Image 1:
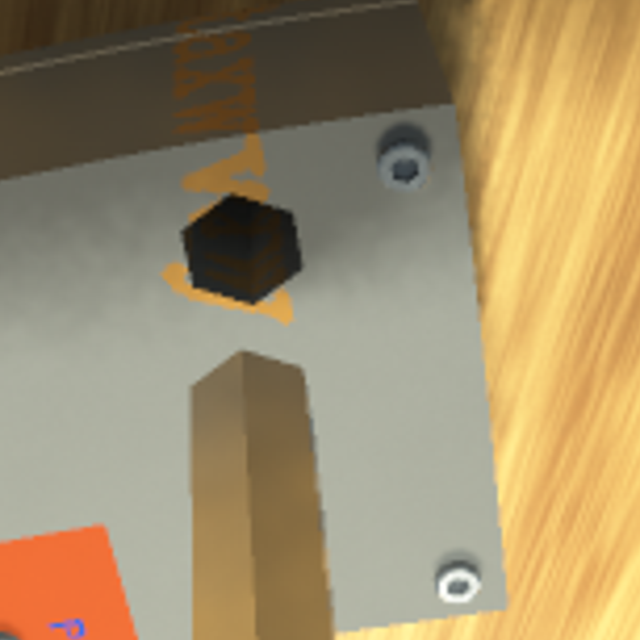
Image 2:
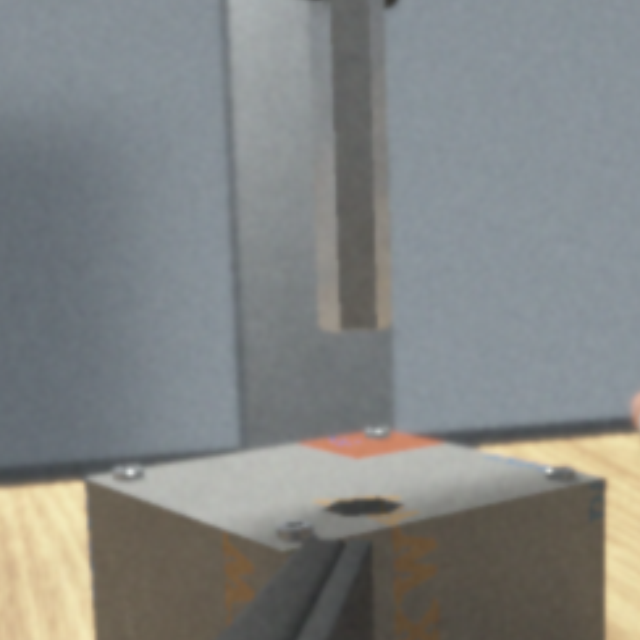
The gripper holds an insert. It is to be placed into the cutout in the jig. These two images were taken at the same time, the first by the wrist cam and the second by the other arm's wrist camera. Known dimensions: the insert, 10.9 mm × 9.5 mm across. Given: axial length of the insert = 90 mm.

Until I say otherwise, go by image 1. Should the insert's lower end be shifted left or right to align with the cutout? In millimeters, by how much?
Left, 0.1 mm
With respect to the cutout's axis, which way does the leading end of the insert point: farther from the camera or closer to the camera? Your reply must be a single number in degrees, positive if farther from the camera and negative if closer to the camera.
0
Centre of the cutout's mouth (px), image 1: (242,250)
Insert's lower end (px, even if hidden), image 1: (252,400)
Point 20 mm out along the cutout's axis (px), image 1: (248,351)
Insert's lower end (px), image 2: (355,329)
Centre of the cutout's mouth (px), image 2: (363,506)
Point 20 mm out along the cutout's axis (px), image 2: (359,377)
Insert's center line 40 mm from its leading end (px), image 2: (347,52)
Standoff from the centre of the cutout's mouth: 27.2 mm
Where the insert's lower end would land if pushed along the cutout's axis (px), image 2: (360,506)
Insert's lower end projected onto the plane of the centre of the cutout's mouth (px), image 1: (244,256)
